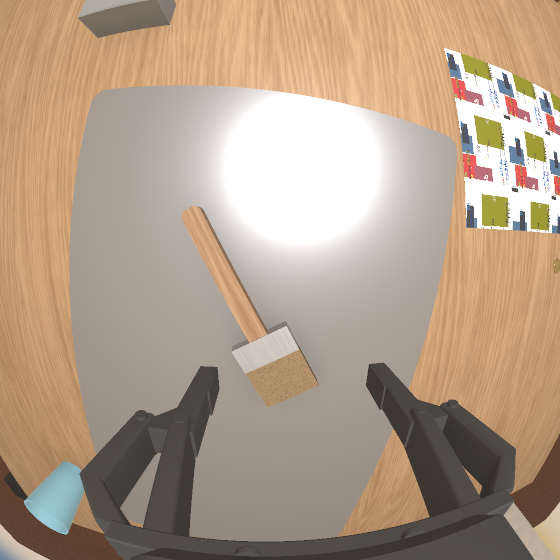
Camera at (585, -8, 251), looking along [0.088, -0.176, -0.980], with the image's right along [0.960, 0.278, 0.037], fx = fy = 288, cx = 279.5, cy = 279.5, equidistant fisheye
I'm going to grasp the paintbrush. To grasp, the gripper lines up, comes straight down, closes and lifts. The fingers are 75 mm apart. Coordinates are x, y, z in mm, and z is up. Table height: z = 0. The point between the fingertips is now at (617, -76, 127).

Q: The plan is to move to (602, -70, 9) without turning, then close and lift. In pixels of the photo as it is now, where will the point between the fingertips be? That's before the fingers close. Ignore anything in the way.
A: (268, 298)

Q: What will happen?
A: A finger hits the paintbrush on the way in.
